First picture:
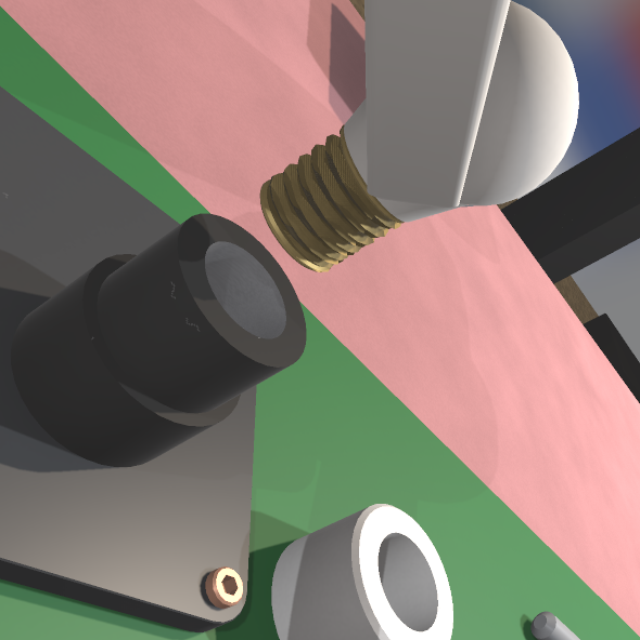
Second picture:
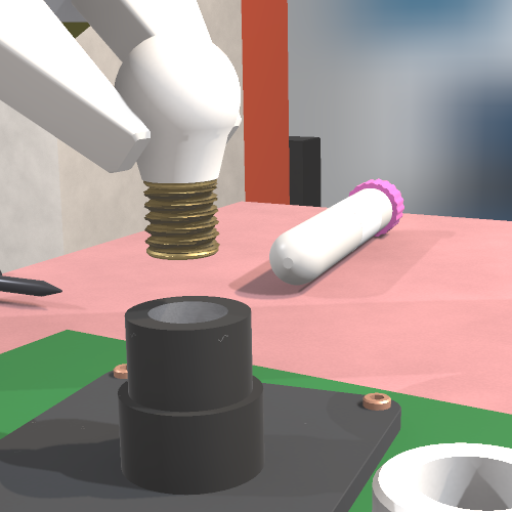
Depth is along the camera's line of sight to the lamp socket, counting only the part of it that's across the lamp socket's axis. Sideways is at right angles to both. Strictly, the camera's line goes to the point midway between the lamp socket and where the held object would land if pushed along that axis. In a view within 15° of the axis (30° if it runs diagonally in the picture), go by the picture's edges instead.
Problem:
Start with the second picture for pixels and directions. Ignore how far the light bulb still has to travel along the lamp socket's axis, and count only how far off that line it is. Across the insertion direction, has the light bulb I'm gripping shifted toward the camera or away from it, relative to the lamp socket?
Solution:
It has shifted away from the camera.
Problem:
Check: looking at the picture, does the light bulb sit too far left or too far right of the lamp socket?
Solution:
Too far left
